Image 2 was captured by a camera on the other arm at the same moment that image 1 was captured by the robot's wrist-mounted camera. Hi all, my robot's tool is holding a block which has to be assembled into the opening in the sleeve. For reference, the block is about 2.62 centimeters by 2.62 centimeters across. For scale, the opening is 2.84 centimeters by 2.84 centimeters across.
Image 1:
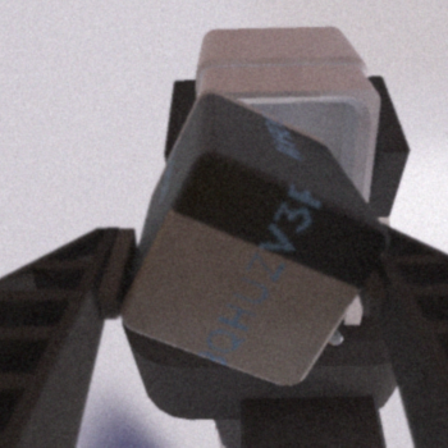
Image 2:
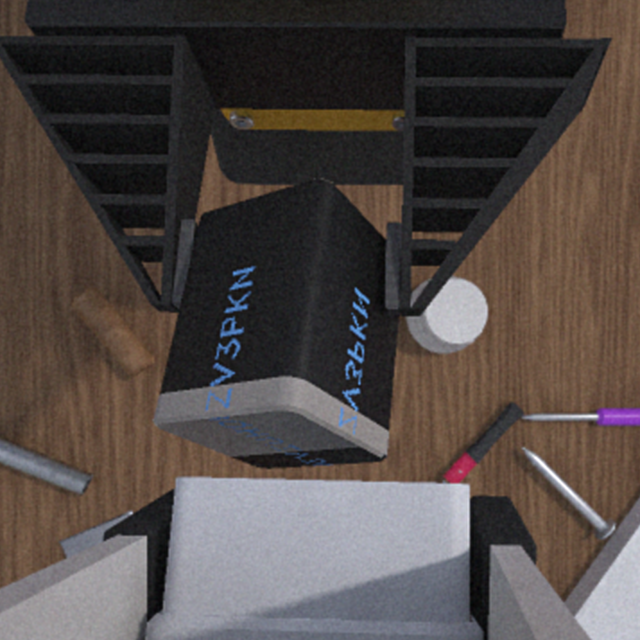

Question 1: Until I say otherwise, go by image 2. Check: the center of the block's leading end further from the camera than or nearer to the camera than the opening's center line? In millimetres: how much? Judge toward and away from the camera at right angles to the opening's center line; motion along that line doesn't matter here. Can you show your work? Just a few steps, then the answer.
Image 2: leading end at [273, 444], opening at [336, 489]
Image 1: leading end at [237, 173], opening at [286, 171]
Let g be the gap along the axis, d the offset away from image 2's camera, and s the offset to the right in image 2
s ≈ -9.4 mm
In image 2 it looks 6.3 mm out along the axis: 1.0 g - 0.05 d = 6.3
In image 1 it looks -1.2 mm out along the axis: 0.51 g - 0.86 d + 0.02 s = -1.2
Solving: g = 6.6 mm, d = 5.1 mm
Answer: further, 5.1 mm
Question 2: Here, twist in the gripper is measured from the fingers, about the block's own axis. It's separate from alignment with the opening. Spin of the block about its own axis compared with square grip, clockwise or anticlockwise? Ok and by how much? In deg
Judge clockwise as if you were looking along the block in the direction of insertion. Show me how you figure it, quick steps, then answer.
Across its leading end, its midline runs from [211, 449] to [344, 438]
Square in the fingers, that would run from [191, 438] to [357, 450]
So it's rolled about 27° clockwise
Answer: clockwise, 27°
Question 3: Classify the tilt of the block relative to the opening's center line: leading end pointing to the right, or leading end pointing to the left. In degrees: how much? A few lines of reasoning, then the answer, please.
Leading end at [273, 444]
30 mm back along its center line: [301, 269]
If it were straight, that would be at [287, 255]
The difference has a component of 14.1 px to the right
At about 6.21 px/mm, that's 14.1 / 6.21 = 2.3 mm
Its rear end leans asin(2.3 / 30) = 4° that way, so its leading end points to the left
Answer: left, 4°
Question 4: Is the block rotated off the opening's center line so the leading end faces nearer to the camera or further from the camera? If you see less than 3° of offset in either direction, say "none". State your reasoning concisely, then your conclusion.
Leading end at [273, 444]
30 mm back along its center line: [301, 269]
If it were straight, that would be at [287, 255]
The difference has a component of 10.3 px further from the camera
At about 2.32 px/mm, that's 10.3 / 2.32 = 4.4 mm
Its rear end leans asin(4.4 / 30) = 8° that way, so its leading end points nearer to the camera
Answer: nearer
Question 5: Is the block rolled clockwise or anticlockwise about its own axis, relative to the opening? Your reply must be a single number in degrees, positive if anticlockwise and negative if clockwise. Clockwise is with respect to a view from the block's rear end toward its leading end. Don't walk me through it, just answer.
-28
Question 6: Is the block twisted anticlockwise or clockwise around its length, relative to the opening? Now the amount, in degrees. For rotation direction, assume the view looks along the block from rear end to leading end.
clockwise, 28°
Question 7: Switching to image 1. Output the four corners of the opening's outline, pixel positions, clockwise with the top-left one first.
[214, 108], [362, 105], [350, 226], [219, 228]
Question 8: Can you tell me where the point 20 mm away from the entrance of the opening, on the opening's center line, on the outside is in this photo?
[297, 230]
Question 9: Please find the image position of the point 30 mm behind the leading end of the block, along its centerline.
[249, 255]
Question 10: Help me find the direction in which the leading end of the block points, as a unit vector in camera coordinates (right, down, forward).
[-0.04, -0.30, 0.95]
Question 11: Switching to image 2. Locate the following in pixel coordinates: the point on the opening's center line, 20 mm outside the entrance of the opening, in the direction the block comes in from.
[343, 351]
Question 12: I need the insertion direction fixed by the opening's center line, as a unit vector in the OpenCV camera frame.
[-0.03, 0.97, -0.24]
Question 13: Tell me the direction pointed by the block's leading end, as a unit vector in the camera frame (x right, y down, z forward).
[-0.08, 0.92, -0.39]
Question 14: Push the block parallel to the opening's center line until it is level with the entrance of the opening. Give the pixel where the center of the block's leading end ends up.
[270, 489]
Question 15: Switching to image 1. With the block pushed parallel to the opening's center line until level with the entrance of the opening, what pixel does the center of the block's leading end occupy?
[237, 156]
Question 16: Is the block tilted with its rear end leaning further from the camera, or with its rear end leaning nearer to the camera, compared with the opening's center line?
nearer
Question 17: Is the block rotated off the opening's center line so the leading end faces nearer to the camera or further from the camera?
further
